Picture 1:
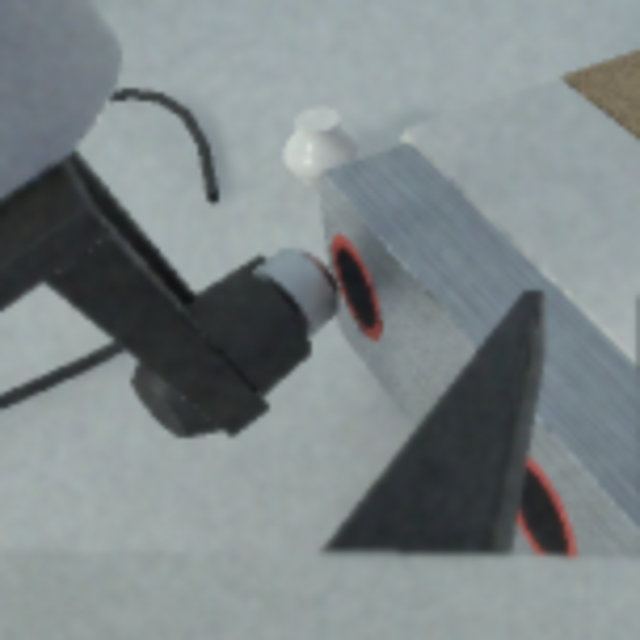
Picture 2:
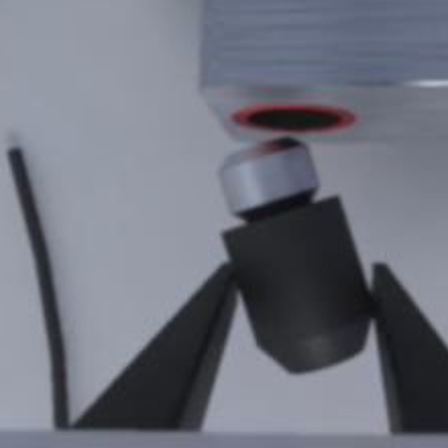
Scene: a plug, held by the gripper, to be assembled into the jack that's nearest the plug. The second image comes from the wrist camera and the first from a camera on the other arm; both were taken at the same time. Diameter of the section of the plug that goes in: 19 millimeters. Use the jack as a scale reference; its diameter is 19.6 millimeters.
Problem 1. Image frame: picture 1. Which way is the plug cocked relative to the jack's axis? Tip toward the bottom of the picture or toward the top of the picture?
Up
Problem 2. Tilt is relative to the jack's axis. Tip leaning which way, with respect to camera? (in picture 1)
Away from the camera.
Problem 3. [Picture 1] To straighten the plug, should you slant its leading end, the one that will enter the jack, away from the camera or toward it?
toward
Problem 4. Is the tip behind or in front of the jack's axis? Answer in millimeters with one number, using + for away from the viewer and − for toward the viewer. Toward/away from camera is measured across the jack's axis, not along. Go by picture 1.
4.1
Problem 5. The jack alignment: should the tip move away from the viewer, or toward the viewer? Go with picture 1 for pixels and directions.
Toward
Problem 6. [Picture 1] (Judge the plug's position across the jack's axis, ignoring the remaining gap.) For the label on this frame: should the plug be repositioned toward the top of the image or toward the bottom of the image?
Bottom
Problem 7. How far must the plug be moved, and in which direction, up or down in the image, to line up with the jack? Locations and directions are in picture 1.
5.9 mm down
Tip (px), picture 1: x=317, y=274
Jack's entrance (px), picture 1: x=356, y=287
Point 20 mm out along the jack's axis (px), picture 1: x=271, y=321
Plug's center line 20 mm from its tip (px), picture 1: x=249, y=331
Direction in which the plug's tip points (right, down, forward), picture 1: [0.61, -0.57, 0.56]
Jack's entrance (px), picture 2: x=294, y=119
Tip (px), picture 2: x=258, y=146
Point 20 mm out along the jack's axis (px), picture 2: x=293, y=217
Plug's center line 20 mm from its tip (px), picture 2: x=289, y=242
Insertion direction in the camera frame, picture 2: [0.00, -0.99, 0.16]
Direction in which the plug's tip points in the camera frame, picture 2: [-0.31, -0.95, 0.01]
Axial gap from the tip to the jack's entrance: 5.9 mm
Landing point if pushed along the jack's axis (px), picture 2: x=258, y=117
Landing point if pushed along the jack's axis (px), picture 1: x=342, y=265
